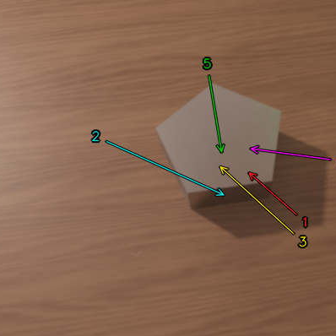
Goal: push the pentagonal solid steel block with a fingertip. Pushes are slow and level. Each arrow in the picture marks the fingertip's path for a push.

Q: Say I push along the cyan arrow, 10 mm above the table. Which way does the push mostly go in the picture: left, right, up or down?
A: right

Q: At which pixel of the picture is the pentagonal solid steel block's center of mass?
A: [222, 147]

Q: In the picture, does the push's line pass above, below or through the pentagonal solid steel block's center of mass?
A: Below it

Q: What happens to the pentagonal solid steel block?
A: It slides, and turns counterclockwise by about 40° (seen from above).
